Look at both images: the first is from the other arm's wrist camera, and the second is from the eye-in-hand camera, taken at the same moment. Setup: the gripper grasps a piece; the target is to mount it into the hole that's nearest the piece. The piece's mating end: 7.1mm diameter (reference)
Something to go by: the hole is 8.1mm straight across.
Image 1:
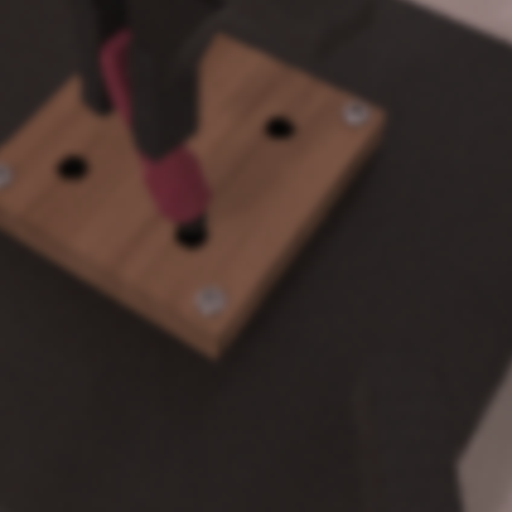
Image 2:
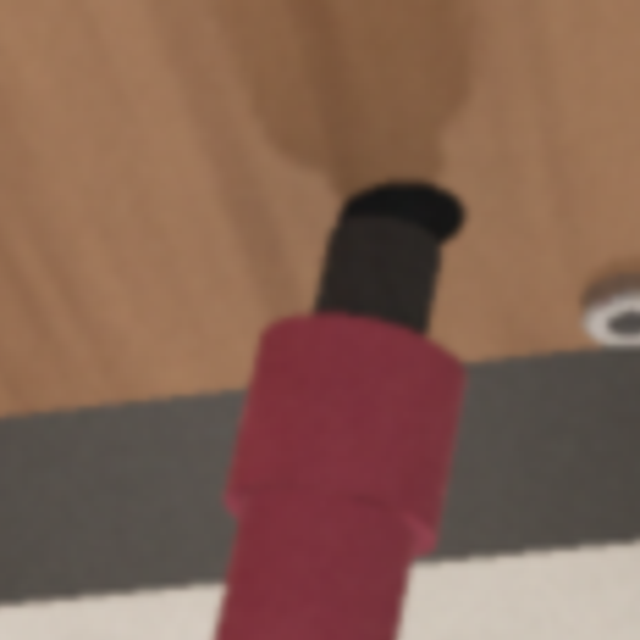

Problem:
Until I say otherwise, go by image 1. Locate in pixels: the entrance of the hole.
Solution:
(191, 235)

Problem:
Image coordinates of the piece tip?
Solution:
(193, 220)

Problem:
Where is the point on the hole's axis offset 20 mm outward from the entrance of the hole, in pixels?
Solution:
(192, 179)

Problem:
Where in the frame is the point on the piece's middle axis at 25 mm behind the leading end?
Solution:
(161, 148)

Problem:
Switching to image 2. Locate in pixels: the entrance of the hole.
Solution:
(401, 218)

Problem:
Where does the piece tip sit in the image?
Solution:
(386, 241)

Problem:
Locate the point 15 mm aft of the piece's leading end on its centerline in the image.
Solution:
(339, 473)

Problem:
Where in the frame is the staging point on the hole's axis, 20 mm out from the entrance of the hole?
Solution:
(418, 508)

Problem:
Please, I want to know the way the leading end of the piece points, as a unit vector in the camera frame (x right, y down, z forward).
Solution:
[0.21, -0.89, 0.40]

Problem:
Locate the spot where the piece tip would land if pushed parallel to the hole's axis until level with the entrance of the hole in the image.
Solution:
(384, 203)

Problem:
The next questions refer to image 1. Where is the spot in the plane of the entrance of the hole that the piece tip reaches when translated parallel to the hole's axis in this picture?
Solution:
(193, 228)

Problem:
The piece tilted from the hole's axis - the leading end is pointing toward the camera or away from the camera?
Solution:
toward

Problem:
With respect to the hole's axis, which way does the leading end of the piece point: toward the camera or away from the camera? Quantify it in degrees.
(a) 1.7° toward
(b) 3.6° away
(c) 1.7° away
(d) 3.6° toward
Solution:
a

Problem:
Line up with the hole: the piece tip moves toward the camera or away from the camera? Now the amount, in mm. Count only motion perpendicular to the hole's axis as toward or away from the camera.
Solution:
toward, 1.9 mm

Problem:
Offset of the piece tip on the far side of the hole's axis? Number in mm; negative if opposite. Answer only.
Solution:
1.9

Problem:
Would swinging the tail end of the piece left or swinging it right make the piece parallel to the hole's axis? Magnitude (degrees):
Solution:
right, 16.1°

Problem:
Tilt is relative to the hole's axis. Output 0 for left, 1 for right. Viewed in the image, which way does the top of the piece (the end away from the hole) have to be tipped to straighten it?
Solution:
1
